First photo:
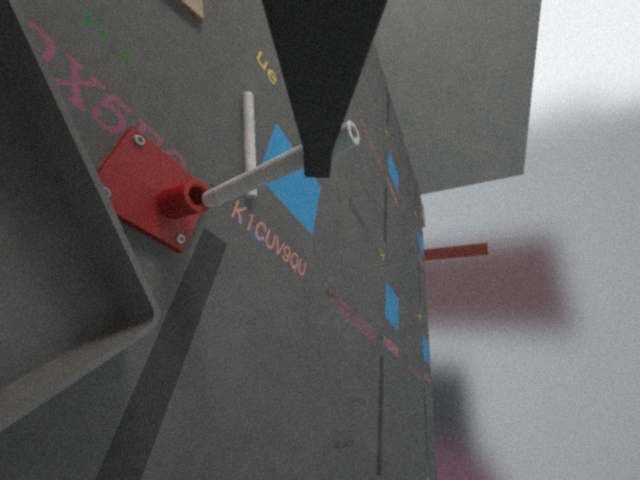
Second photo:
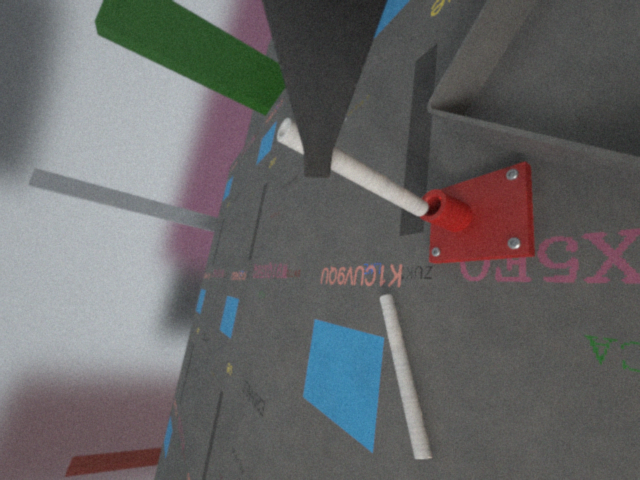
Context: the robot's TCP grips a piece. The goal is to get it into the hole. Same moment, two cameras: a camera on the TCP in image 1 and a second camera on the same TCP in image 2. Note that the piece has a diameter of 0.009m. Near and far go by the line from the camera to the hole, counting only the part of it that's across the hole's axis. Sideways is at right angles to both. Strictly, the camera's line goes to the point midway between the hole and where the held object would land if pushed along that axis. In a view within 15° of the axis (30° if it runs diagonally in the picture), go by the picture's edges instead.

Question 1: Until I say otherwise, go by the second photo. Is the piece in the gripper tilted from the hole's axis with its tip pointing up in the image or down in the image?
Down
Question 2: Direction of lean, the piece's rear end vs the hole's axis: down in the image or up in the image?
Up
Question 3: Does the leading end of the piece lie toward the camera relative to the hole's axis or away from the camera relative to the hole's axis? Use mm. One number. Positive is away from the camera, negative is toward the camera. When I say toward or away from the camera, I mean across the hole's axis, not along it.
4.0
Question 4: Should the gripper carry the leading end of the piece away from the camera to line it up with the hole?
No
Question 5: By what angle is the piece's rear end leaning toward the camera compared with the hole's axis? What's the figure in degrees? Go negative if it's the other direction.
6
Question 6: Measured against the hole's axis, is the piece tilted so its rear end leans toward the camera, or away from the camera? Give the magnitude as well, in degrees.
Toward, 6°
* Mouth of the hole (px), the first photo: [199, 195]
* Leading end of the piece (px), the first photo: [209, 199]
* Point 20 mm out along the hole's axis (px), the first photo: [226, 187]
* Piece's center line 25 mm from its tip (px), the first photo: [239, 185]
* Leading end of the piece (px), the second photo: [420, 208]
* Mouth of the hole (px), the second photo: [431, 205]
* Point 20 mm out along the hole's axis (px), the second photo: [405, 193]
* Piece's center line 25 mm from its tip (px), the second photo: [392, 192]
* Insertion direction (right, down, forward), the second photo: [0.85, 0.24, 0.48]
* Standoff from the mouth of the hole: 1.8 mm
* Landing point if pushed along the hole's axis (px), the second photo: [422, 209]
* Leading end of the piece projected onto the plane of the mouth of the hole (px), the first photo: [207, 200]
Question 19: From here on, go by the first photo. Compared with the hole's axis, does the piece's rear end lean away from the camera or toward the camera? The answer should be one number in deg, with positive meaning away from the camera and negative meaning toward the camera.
-5
